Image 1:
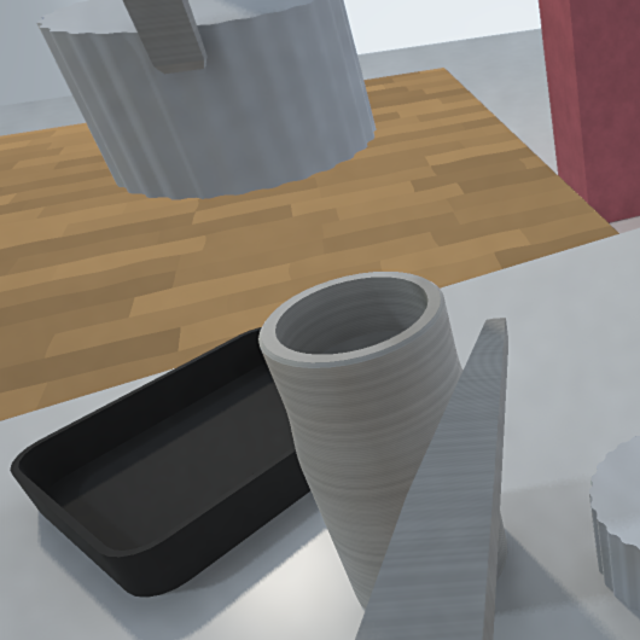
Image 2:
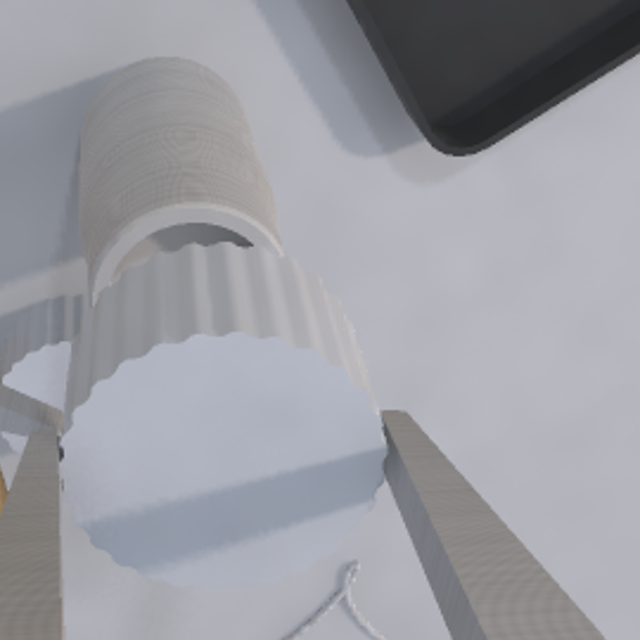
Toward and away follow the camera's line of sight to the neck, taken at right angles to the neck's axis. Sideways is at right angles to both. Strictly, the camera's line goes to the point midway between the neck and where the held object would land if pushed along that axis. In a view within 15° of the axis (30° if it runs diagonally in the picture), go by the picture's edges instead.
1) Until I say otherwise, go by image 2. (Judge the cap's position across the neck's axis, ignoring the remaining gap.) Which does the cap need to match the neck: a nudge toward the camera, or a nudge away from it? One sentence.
It needs a nudge away from the camera.

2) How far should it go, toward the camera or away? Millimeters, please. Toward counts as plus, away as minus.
-10 mm

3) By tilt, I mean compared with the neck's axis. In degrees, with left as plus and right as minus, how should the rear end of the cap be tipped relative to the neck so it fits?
-3°

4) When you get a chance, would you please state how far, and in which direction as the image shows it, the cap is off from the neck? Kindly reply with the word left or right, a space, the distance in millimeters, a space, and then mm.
right 2 mm

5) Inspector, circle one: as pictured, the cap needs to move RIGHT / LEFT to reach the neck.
Left

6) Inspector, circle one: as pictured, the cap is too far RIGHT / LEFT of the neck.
Right
